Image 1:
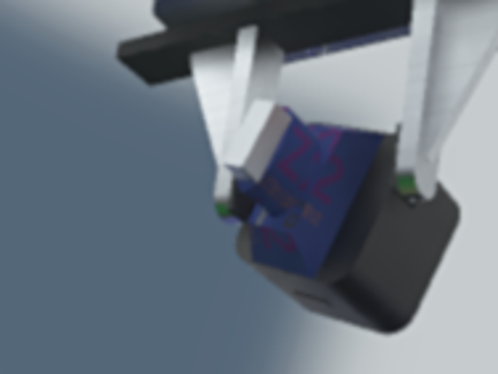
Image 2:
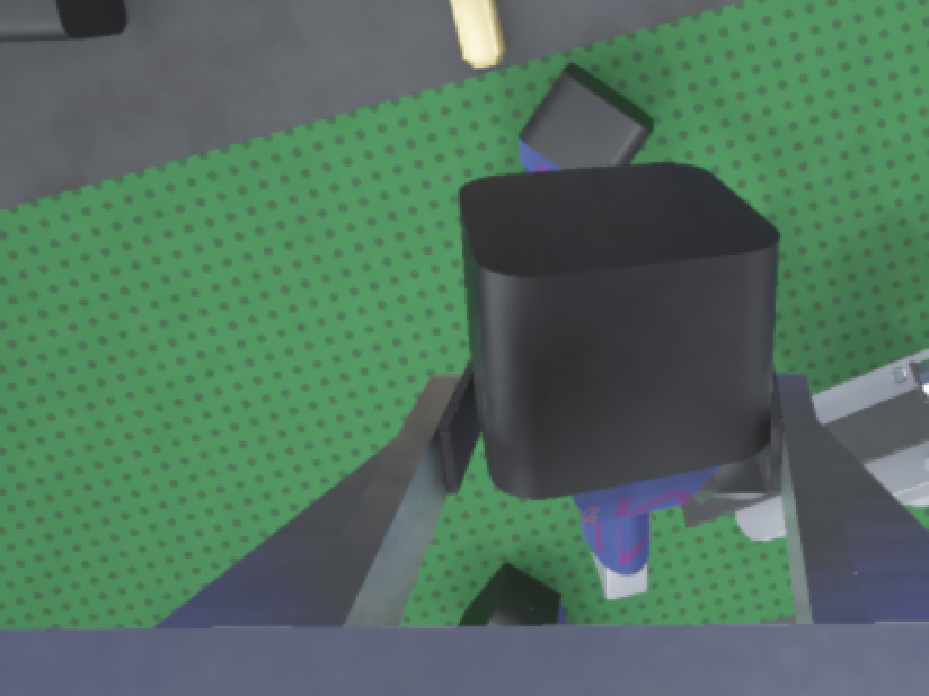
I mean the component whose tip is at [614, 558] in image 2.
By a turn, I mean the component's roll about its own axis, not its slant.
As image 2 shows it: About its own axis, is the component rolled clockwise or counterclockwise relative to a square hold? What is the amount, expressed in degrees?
19° counterclockwise
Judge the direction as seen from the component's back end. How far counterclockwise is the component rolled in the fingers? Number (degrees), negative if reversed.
19
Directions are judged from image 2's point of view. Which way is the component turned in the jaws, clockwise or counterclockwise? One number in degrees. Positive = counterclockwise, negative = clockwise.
19
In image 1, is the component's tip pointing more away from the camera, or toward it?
Toward
